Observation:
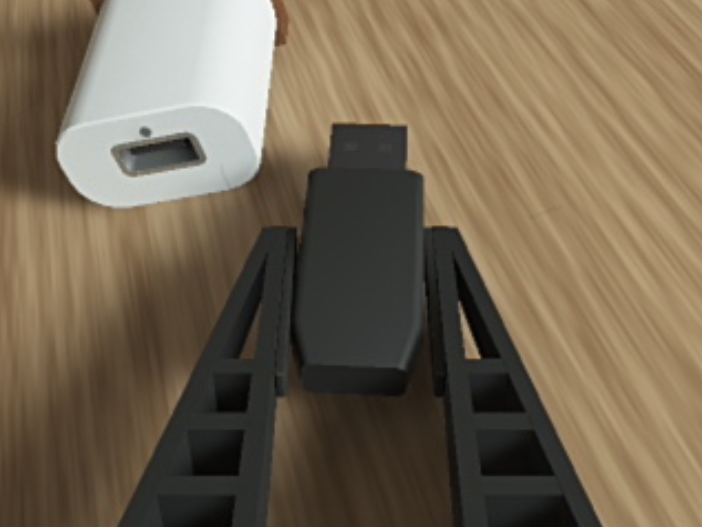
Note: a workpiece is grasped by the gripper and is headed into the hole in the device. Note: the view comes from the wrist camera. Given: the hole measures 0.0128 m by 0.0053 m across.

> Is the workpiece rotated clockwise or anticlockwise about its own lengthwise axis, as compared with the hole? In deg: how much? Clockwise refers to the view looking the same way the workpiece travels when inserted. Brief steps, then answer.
Across its tip, its midline runs from [332, 132] to [407, 134]
Matched to the hole, that would run from [333, 138] to [406, 127]
So it's rolled about 14° clockwise
Answer: clockwise, 14°

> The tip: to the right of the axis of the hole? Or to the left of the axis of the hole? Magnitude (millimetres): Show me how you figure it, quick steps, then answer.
Tip at [369, 133], hole at [158, 154]
Gap along the axis ≈ 2.2 mm
Pushed straight in, it lands at [369, 124]
Its miss has a component of 205.8 px to the right
Scale that way ≈ 6.15 px/mm
Offset = 205.8 / 6.15 = 33.5 mm
Answer: right, 33.5 mm

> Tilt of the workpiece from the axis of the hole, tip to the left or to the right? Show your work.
Tip at [369, 133]
30 mm back along its center line: [360, 280]
If it were straight, that would be at [369, 279]
The difference has a component of 9.3 px to the left
At about 7.21 px/mm, that's 9.3 / 7.21 = 1.3 mm
Its rear end leans asin(1.3 / 30) = 2° that way, so its tip points to the right
Answer: right

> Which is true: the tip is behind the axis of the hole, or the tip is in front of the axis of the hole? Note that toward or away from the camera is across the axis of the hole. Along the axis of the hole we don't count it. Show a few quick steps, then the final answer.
Tip at [369, 133], hole at [158, 154]
Gap along the axis ≈ 2.2 mm
Pushed straight in, it lands at [369, 124]
Its miss has a component of 55.2 px toward the viewer
Scale that way ≈ 4.51 px/mm
Offset = 55.2 / 4.51 = 12.2 mm
Answer: in front
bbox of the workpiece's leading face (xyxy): [331, 121, 407, 145]
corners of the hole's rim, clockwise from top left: [116, 150], [189, 136], [200, 159], [129, 172]
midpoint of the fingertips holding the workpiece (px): [360, 237]
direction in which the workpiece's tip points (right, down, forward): [0.05, -0.72, 0.69]
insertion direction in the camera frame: [0.01, -0.71, 0.70]
